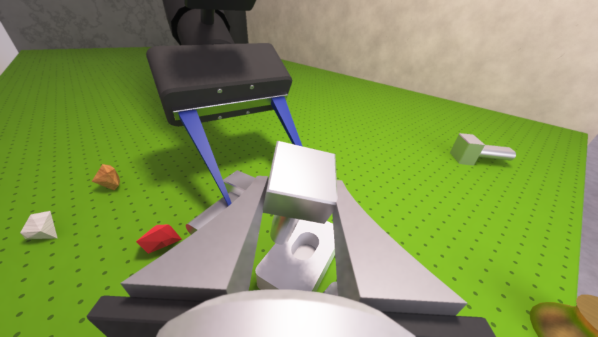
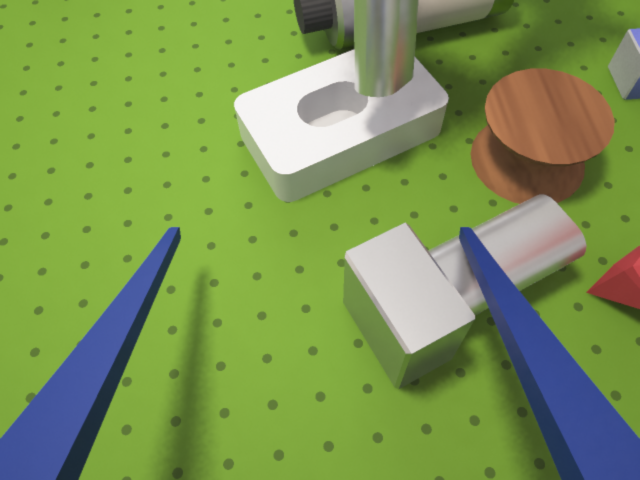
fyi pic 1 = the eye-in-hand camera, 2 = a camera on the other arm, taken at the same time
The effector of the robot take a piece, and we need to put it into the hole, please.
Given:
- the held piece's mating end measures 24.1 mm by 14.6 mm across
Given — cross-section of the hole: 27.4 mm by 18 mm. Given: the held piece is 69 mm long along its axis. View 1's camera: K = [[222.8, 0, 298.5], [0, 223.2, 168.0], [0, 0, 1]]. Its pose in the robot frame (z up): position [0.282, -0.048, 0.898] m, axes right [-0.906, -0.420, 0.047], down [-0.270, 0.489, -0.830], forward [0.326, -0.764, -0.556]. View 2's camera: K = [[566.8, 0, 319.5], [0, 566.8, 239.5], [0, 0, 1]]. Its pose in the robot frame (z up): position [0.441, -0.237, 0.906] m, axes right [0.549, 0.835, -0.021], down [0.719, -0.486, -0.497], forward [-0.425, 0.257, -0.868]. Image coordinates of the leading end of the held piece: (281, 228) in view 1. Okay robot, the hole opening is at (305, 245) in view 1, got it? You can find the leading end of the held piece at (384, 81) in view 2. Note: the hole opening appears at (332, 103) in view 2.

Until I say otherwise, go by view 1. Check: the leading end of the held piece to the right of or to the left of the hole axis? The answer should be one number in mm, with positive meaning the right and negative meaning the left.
-19.1
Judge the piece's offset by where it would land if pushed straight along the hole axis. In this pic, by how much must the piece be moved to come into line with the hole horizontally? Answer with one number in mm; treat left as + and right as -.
-19.1 mm
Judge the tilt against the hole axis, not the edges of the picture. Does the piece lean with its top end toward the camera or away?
toward
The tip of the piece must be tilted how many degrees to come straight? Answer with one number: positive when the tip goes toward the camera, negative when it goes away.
+16°
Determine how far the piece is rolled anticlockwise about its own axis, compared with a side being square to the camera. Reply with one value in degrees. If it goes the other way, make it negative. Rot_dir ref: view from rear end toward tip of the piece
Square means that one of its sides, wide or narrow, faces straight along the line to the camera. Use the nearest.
14
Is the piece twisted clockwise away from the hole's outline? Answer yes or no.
No
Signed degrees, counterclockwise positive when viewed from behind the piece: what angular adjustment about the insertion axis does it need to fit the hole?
-28
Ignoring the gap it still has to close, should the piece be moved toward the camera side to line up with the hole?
No
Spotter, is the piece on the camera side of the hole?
Yes
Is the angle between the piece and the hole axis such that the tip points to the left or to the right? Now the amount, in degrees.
Left, 11°
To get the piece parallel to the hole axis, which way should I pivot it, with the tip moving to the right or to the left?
Right
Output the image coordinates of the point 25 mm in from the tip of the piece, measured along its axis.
(287, 212)
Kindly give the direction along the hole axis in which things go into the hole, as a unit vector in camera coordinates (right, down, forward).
[-0.05, 0.83, 0.56]
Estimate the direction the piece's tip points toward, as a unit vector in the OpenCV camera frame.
[-0.24, 0.63, 0.74]
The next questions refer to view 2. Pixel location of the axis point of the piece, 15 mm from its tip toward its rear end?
(385, 35)
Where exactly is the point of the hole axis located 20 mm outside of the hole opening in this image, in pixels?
(332, 61)
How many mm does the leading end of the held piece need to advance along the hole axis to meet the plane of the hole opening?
19.8 mm
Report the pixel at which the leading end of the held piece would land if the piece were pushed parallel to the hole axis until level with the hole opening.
(379, 121)
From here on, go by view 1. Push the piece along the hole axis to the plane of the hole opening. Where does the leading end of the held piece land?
(281, 245)
